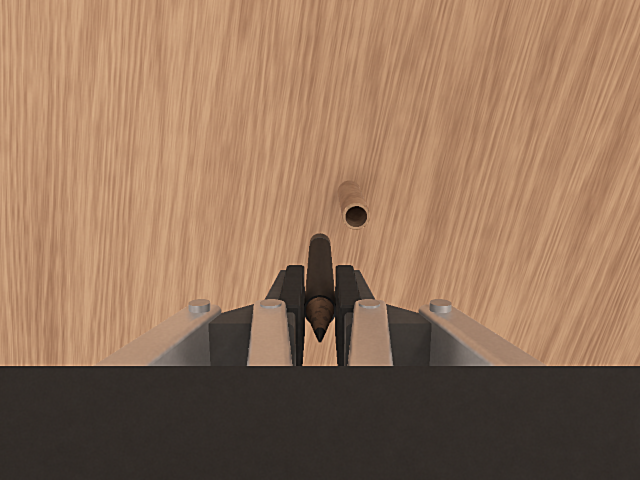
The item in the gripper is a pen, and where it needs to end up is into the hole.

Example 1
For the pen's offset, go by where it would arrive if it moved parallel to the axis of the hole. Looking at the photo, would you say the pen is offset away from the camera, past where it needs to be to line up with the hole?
Yes

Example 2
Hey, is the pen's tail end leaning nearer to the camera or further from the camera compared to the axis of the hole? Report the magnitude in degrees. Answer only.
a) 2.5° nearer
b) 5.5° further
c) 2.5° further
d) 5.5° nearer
d

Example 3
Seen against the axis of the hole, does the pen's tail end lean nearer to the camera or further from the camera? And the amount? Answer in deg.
nearer, 5.5°
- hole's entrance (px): [356, 216]
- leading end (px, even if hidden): [320, 242]
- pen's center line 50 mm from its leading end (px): [320, 277]
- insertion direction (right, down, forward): [-0.01, -0.31, 0.95]
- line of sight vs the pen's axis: 12.9°
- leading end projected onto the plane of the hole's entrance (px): [319, 233]
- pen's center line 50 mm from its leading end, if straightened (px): [321, 290]
